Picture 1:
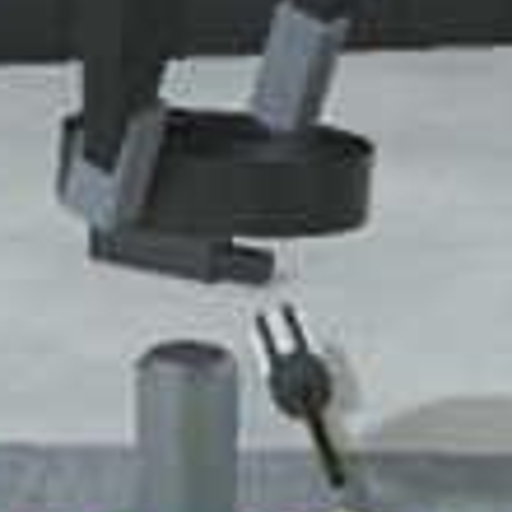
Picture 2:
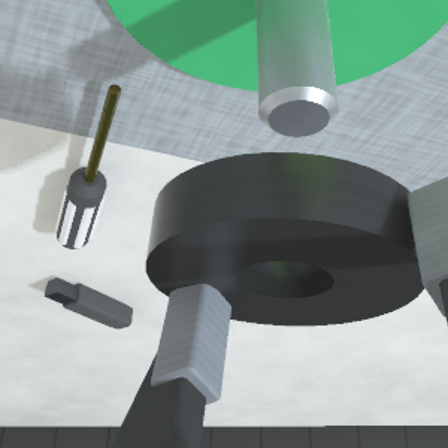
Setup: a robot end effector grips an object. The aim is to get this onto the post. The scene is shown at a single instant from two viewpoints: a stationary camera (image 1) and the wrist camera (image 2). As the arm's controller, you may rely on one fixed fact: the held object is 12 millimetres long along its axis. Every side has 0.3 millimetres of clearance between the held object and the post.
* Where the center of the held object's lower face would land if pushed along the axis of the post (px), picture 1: (208, 350)
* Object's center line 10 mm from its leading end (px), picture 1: (217, 145)
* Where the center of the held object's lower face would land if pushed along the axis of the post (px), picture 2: (282, 118)
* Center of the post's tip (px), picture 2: (298, 119)
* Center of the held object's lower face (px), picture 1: (212, 206)
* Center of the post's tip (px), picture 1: (188, 352)

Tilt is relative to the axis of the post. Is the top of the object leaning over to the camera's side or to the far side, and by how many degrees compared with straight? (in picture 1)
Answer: To the far side, 4 degrees.

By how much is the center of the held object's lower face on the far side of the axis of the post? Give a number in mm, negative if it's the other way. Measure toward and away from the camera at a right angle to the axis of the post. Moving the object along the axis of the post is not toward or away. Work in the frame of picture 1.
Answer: 1.2

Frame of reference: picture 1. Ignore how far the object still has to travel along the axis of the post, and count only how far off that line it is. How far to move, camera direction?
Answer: 1.2 mm toward the camera.
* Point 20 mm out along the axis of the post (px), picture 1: (191, 233)
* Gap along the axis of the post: 24.3 mm
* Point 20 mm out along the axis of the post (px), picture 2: (304, 201)
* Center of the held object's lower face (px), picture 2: (287, 220)
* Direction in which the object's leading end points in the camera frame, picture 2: [0.05, -0.83, 0.56]
